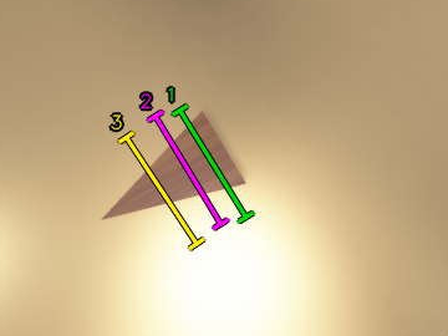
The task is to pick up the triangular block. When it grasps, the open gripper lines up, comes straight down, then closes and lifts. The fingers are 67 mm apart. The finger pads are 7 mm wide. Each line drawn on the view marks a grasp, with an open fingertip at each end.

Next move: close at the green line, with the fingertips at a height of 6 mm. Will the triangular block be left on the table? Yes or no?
No
